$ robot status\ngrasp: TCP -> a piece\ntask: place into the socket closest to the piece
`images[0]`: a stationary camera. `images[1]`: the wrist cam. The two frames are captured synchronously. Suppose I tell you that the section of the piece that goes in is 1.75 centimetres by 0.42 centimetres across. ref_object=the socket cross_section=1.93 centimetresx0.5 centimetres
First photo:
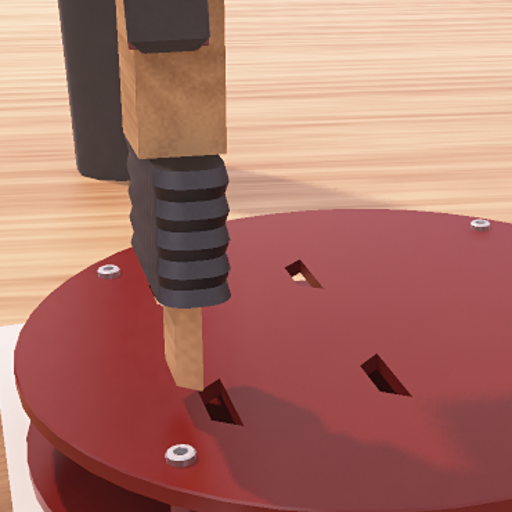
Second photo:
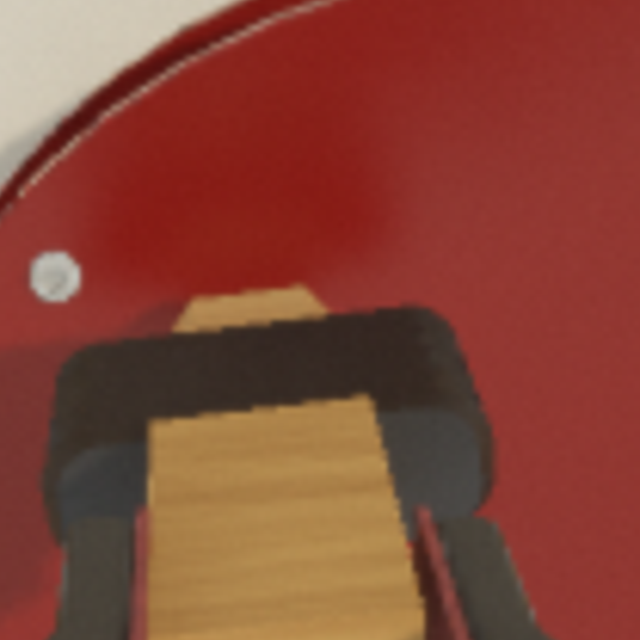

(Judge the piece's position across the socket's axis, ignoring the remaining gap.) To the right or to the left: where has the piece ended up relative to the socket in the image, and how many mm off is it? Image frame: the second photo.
To the right, 2.0 mm

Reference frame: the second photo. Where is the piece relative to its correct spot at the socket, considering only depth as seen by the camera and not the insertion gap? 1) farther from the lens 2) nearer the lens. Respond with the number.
2

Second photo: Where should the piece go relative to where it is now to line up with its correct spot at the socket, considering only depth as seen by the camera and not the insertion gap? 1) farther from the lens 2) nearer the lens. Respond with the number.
1

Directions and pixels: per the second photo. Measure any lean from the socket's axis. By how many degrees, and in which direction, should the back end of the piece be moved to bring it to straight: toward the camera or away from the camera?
2°, toward the camera
